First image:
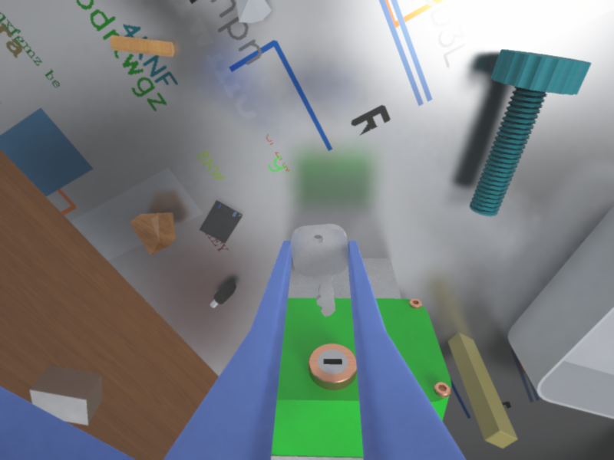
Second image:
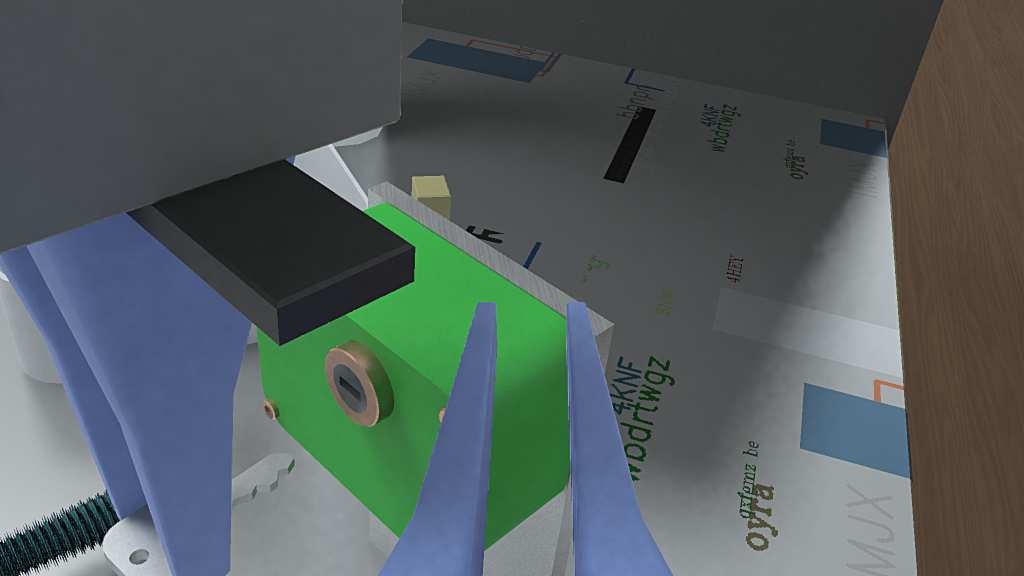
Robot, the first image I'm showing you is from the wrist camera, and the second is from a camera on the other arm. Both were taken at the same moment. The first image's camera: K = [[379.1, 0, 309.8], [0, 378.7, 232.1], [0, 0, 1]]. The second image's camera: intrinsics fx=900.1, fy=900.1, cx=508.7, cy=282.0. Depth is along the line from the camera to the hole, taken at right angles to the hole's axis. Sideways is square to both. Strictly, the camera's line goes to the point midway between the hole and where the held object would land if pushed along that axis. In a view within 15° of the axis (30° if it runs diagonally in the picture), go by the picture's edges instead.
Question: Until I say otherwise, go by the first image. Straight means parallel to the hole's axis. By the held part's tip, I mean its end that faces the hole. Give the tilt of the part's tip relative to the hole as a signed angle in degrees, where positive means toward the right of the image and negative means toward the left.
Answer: +5°
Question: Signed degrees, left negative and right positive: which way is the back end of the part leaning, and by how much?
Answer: -5°
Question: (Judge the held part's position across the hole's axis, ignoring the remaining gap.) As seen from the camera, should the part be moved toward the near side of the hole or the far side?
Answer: near
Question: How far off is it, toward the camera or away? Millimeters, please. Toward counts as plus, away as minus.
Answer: -9.4 mm
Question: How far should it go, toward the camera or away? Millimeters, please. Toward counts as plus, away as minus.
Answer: +9.4 mm
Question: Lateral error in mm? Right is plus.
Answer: -2.9 mm
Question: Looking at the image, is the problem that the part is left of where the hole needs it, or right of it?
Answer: It's left of it.
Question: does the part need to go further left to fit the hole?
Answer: no
